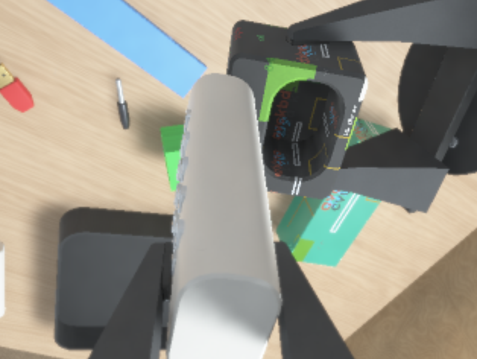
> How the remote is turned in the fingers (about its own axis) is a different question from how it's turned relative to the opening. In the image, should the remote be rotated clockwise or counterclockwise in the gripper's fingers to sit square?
counterclockwise
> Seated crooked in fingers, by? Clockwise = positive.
+12°
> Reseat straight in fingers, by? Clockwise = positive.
-12°
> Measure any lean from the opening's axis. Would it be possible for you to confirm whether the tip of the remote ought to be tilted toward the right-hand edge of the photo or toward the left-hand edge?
It ought to be tilted toward the right-hand edge.
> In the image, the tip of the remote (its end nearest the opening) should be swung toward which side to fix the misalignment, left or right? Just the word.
right
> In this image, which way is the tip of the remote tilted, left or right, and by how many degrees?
Left, 3 degrees
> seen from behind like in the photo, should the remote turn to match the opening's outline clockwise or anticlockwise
anticlockwise
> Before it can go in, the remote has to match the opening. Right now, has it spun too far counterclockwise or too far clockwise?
clockwise
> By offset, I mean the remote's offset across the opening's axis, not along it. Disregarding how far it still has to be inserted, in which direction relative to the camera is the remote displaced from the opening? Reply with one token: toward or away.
toward
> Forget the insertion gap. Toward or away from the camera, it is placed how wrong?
Too much toward the camera
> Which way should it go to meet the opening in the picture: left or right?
Right
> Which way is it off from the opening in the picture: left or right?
Left
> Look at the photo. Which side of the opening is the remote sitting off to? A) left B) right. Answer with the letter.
A
